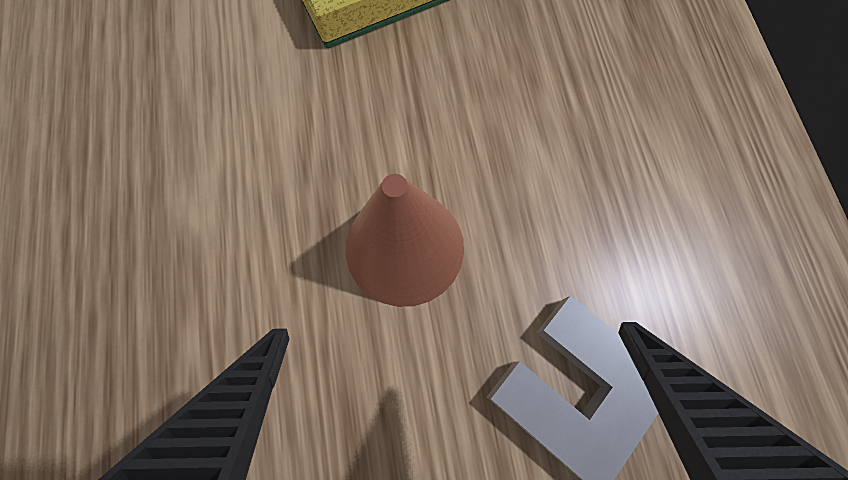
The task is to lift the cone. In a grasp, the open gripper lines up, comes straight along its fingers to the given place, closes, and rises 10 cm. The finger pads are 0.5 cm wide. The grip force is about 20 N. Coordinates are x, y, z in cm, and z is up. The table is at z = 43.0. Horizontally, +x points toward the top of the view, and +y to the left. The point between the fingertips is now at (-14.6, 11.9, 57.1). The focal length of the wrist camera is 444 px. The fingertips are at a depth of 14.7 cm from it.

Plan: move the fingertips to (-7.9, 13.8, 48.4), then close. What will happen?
It's held firmly, and lifts cleanly.

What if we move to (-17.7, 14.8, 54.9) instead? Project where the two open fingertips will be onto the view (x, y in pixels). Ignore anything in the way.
(217, 424) and (523, 418)

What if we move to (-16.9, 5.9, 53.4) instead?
(461, 398) and (736, 393)
